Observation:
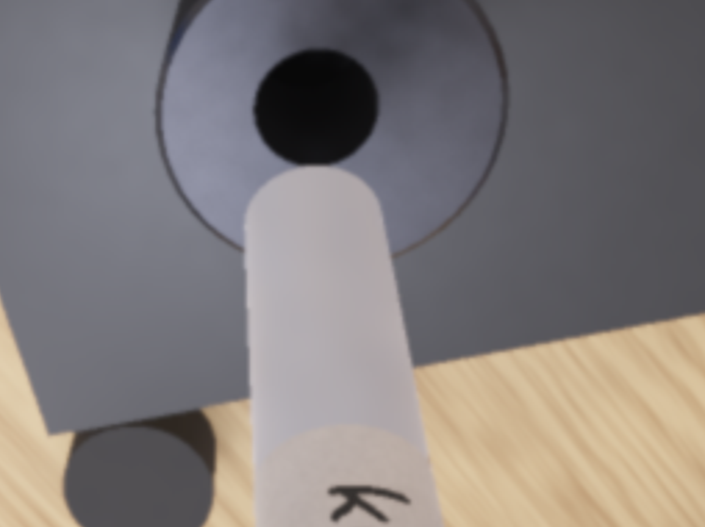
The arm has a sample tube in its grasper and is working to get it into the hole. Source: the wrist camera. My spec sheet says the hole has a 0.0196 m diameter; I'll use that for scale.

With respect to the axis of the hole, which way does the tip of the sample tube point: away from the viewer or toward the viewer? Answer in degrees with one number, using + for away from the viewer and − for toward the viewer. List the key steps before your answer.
Tip at (312, 219)
50 mm back along its center line: (342, 486)
If it were straight, that would be at (330, 409)
The difference has a component of 83.4 px away from the viewer
At about 8.36 px/mm, that's 83.4 / 8.36 = 10.0 mm
Its back end leans asin(10.0 / 50) = 12° that way, so its tip points toward the viewer
Answer: -12

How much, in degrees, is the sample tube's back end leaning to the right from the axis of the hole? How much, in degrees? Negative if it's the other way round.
0

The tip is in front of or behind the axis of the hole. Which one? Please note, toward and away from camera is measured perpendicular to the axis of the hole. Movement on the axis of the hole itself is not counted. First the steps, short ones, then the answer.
Tip at (312, 219), hole at (315, 109)
Gap along the axis ≈ 32.6 mm
Pushed straight in, it lands at (304, 142)
Its miss has a component of 31.5 px away from the viewer
Scale that way ≈ 6.01 px/mm
Offset = 31.5 / 6.01 = 5.2 mm
Answer: behind
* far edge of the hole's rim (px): (322, 167)
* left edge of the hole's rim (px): (253, 117)
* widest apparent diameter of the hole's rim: 127 px
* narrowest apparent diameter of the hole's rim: 118 px
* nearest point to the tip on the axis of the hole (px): (325, 181)
